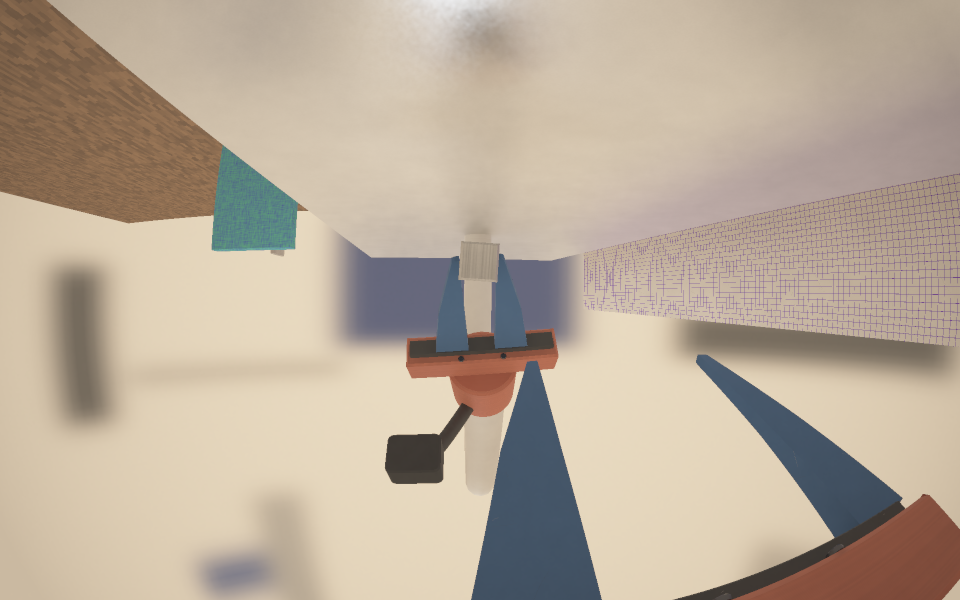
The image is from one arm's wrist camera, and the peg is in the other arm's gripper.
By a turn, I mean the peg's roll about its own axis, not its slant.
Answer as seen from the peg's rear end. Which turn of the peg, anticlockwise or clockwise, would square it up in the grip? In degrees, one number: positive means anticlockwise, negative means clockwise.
-8

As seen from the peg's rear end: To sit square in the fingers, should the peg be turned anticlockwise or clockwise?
clockwise

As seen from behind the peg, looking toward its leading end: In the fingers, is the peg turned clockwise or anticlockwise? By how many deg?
8 deg anticlockwise

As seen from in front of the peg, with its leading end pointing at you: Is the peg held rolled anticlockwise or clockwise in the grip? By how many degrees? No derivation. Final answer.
8 deg clockwise
